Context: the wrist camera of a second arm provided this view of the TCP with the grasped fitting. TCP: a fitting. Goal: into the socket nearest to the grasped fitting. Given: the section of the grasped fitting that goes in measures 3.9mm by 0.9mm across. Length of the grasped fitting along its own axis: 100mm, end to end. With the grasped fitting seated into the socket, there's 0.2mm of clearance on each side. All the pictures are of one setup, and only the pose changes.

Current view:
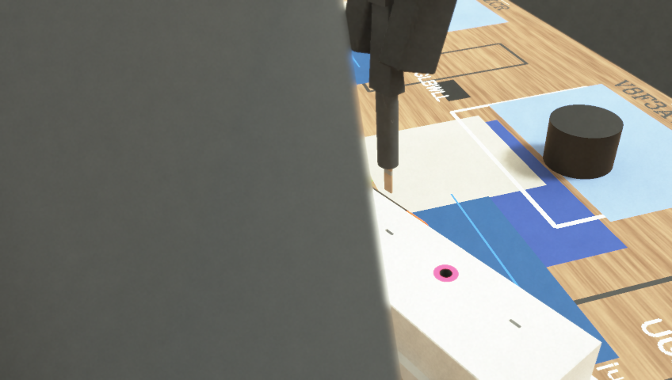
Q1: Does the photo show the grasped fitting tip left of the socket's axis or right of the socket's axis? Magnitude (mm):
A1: 0.0 mm

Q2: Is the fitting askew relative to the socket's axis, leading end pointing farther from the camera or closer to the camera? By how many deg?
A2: 0°

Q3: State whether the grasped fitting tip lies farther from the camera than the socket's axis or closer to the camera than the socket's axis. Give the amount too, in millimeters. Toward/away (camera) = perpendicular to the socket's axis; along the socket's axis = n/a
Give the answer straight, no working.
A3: 0.0 mm

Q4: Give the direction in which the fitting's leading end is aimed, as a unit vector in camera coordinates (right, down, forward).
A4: [0.07, 0.81, 0.58]

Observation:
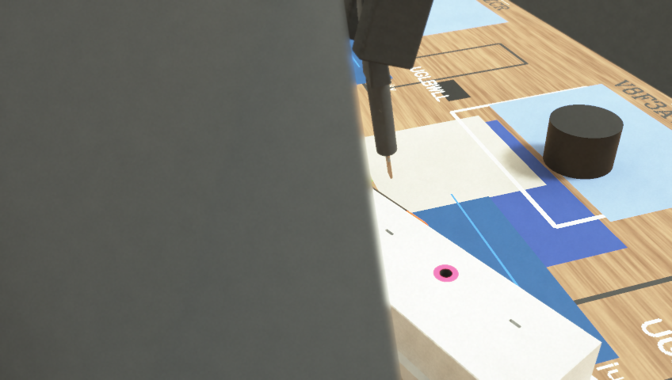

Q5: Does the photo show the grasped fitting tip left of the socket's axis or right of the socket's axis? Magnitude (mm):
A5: right, 0.7 mm

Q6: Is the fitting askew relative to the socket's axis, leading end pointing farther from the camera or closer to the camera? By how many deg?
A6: farther, 6°

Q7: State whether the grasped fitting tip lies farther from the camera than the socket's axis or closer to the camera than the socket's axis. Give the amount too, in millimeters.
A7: farther, 0.7 mm

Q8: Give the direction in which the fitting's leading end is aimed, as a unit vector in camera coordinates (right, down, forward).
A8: [0.16, 0.73, 0.66]

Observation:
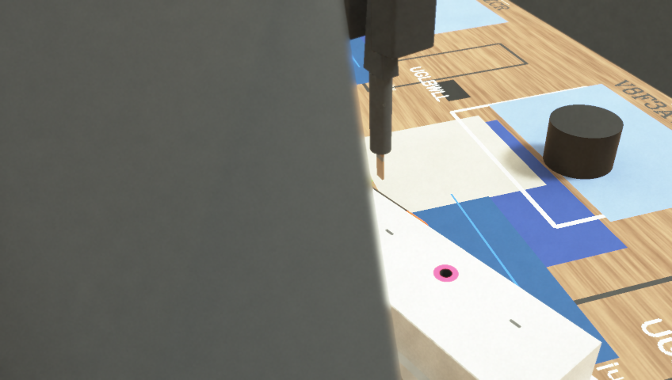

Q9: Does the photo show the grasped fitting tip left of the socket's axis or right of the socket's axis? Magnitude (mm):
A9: left, 2.8 mm

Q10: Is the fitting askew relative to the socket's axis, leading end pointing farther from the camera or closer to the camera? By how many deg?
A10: farther, 2°

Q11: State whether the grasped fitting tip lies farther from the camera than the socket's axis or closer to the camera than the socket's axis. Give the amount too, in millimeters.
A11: closer, 2.7 mm

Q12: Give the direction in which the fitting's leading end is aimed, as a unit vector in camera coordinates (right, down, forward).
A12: [0.04, 0.79, 0.61]

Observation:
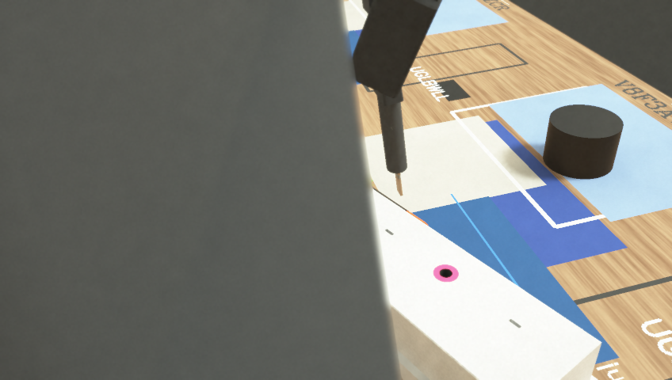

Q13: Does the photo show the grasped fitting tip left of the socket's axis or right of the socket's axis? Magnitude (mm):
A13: right, 4.1 mm

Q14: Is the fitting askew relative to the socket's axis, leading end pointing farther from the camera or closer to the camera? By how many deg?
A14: farther, 4°

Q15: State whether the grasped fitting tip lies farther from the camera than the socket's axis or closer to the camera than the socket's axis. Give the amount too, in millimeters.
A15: closer, 1.9 mm

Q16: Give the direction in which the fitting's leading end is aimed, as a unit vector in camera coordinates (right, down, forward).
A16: [0.16, 0.76, 0.63]

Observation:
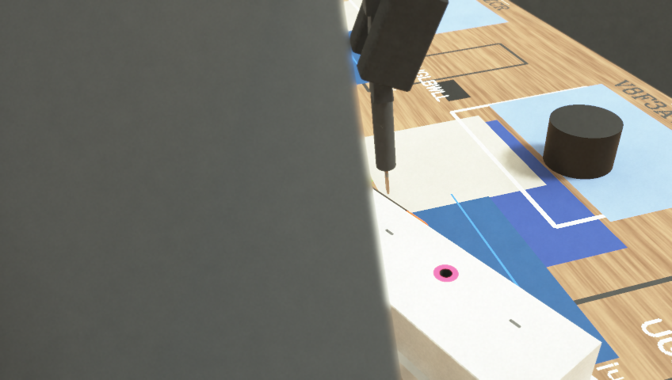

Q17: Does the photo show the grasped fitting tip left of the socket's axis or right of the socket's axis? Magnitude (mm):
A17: left, 0.3 mm

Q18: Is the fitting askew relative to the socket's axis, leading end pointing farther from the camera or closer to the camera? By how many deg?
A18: farther, 3°

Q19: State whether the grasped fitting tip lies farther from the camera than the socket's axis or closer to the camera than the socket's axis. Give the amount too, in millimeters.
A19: farther, 3.4 mm

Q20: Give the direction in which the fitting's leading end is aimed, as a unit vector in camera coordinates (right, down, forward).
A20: [0.11, 0.78, 0.62]

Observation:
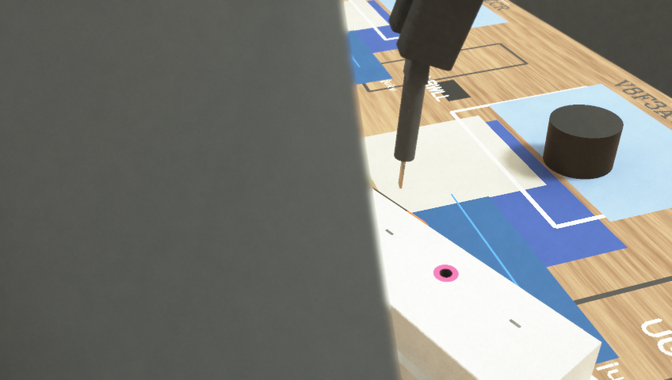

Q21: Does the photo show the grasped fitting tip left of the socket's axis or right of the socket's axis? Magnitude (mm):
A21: right, 4.1 mm

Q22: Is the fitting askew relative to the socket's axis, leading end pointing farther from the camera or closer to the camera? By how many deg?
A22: closer, 4°

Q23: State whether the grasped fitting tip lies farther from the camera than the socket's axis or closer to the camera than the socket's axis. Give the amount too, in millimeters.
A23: closer, 2.5 mm

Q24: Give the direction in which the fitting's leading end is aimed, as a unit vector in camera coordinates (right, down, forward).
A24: [-0.06, 0.84, 0.54]

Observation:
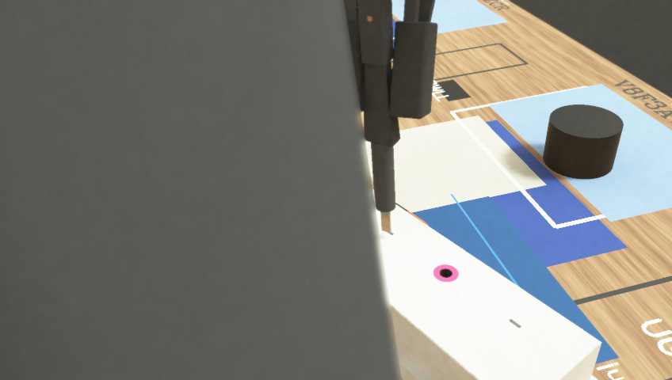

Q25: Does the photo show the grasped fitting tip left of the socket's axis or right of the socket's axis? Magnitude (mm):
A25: left, 1.1 mm

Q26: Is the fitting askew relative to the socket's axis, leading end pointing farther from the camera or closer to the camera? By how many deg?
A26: 0°

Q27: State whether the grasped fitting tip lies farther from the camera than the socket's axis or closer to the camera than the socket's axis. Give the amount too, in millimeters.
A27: closer, 2.3 mm

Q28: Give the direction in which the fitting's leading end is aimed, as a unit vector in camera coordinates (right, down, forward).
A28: [0.09, 0.81, 0.59]
